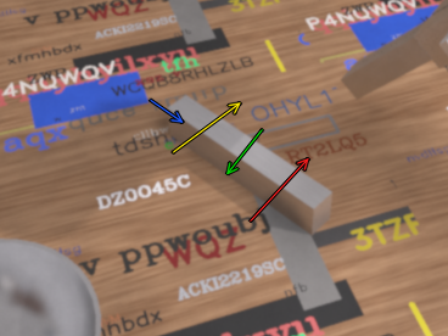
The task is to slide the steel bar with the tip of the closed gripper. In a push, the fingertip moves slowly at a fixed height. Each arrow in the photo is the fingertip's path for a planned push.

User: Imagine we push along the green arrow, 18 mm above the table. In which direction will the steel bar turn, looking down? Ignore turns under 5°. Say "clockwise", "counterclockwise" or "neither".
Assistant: counterclockwise
